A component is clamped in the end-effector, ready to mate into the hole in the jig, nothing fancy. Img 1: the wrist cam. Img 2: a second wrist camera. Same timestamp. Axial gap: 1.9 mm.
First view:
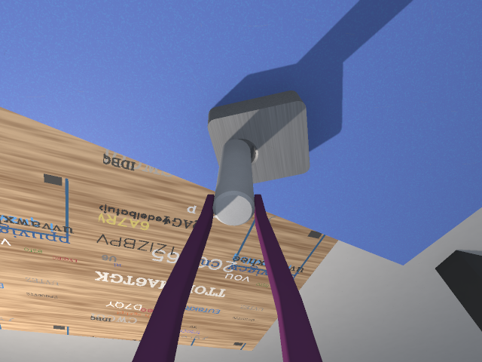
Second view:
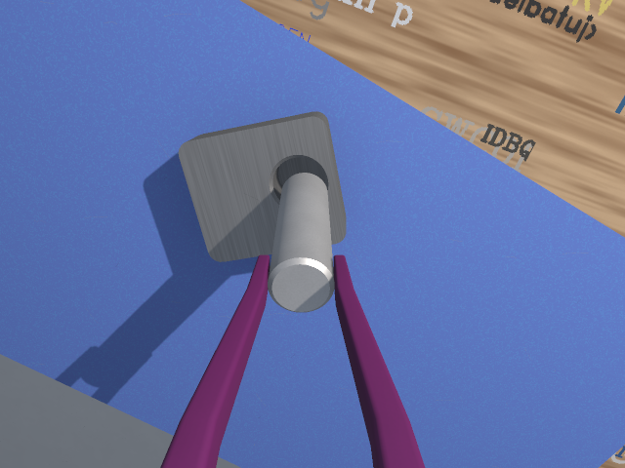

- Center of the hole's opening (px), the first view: [239, 155]
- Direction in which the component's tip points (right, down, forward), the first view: [0.00, -0.48, 0.88]
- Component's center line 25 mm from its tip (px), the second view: [304, 210]
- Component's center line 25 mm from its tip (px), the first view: [235, 162]
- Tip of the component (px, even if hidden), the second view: [304, 193]
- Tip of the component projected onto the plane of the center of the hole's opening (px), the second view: [304, 192]
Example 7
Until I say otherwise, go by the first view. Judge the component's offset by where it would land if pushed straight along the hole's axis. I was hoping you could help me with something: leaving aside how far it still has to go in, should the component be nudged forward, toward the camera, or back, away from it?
back
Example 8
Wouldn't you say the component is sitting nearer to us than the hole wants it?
Yes
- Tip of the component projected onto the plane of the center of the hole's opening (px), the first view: [236, 151]
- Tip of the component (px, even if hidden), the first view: [236, 152]
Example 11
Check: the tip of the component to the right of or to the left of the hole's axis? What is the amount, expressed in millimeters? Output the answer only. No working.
3.4 mm left
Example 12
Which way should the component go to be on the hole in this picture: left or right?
right
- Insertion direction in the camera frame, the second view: [0.07, -0.36, 0.93]
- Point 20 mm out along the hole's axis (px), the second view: [295, 193]
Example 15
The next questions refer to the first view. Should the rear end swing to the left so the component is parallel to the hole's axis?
No
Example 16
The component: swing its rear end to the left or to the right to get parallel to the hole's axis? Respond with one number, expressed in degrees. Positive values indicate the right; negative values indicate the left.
3
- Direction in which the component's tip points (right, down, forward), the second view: [0.00, -0.48, 0.88]
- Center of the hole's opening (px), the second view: [298, 184]
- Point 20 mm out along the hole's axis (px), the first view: [241, 166]
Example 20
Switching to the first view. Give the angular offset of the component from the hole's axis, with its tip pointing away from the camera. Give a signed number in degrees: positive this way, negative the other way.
8
